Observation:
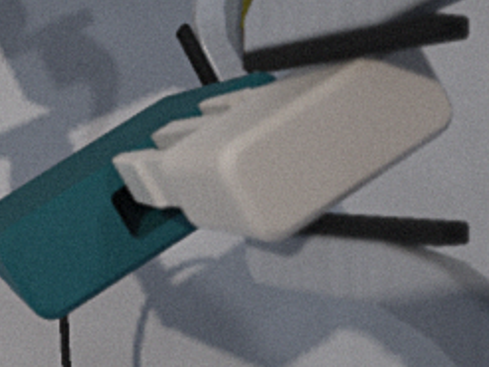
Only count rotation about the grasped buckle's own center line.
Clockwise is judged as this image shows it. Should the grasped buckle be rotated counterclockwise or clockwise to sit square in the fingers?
Clockwise
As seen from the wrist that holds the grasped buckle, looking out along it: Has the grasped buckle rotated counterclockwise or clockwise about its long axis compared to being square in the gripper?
Counterclockwise
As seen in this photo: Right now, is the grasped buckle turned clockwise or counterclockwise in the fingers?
Counterclockwise
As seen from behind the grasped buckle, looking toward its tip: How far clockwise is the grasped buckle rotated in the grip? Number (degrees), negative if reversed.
-31
